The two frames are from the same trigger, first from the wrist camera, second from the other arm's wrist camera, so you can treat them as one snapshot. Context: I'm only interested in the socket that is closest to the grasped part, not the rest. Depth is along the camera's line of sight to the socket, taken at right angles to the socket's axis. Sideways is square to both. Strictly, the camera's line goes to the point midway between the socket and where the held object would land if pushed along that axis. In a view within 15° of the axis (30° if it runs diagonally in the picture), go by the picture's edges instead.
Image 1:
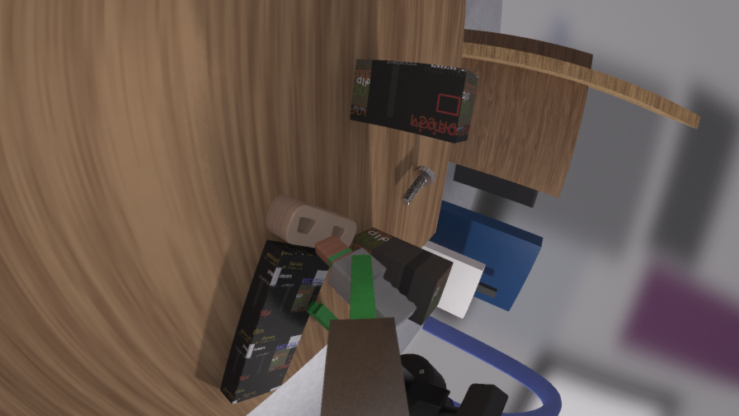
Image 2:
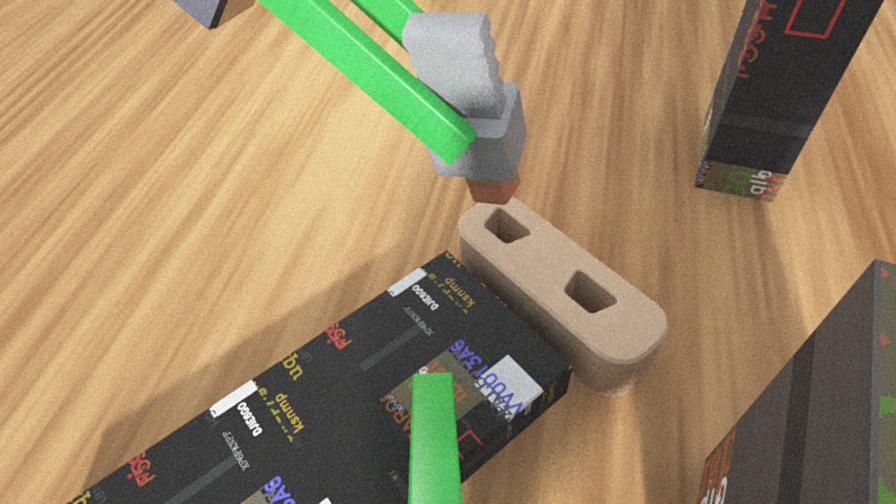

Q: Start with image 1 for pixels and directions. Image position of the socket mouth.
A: (306, 226)
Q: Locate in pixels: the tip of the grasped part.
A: (323, 244)
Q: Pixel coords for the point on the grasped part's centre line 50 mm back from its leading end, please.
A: (392, 309)
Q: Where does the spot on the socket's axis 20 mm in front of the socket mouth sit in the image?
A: (332, 240)
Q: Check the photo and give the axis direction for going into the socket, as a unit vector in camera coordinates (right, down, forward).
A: [-0.81, -0.33, 0.49]
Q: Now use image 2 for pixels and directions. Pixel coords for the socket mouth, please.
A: (505, 226)
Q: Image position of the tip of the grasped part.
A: (493, 191)
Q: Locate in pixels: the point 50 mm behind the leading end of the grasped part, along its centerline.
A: (452, 53)
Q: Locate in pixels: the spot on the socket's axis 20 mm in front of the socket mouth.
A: (506, 178)
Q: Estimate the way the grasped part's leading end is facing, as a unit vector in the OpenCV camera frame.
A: [0.24, 0.48, 0.85]
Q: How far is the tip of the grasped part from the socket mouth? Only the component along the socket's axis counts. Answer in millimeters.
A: 17 mm
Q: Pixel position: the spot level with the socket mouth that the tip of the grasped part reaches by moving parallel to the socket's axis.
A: (493, 231)
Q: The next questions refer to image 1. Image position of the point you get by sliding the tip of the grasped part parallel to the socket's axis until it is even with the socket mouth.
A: (302, 232)
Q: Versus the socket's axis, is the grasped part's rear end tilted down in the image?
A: yes
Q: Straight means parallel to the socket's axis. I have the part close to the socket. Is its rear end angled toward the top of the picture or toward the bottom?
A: Bottom
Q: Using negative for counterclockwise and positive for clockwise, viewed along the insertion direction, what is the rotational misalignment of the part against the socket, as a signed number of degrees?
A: -33°
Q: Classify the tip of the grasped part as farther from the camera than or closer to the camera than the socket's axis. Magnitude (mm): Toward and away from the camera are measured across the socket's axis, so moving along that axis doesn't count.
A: 0 mm
